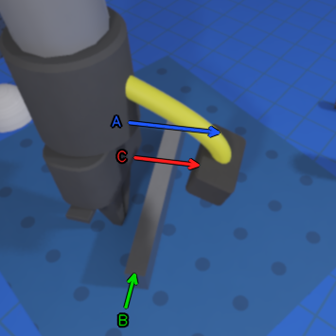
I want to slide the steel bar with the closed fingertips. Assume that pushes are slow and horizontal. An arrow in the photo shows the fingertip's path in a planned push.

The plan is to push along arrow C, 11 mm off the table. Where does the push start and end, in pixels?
From [135, 157] to [197, 165]

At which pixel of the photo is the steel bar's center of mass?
[159, 192]

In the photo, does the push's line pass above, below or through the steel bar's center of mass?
Above it

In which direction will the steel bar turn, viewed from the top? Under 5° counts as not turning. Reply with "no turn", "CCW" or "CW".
CW
